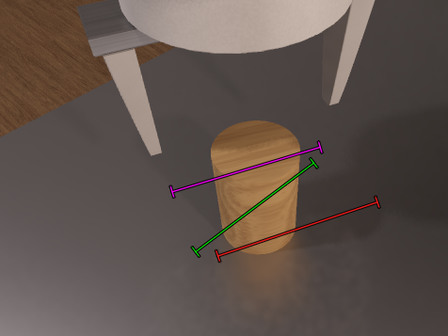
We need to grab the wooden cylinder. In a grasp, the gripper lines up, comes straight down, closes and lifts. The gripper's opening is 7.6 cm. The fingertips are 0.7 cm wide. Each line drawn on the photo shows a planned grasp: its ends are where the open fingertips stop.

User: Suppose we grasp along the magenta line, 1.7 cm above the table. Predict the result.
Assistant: It slips out as the fingers close.
